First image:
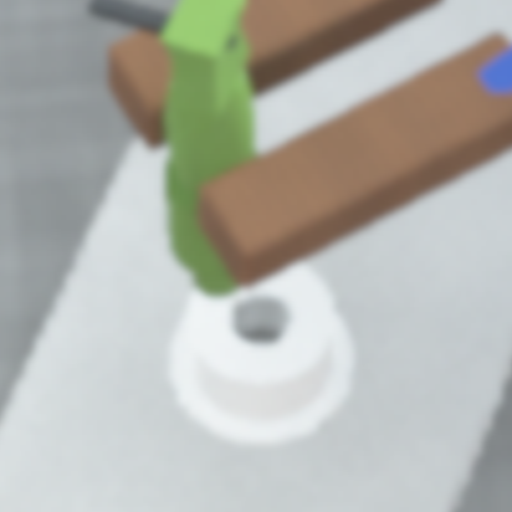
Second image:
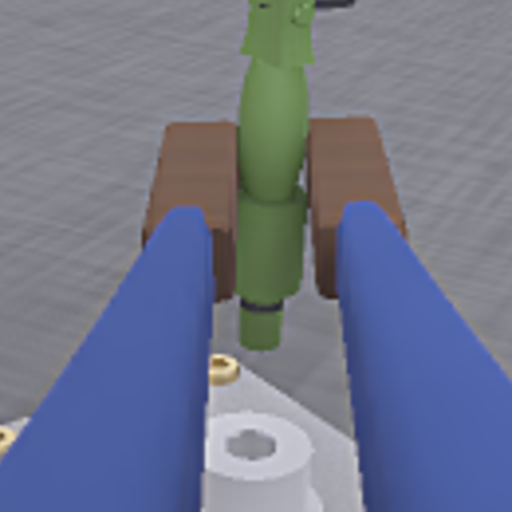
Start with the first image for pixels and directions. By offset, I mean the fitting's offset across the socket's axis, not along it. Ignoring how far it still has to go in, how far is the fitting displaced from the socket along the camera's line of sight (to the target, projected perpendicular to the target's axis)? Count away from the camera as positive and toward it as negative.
-1.8 mm
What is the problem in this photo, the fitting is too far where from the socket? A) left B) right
A
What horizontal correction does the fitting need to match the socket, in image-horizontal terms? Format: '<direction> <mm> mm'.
right 4.1 mm
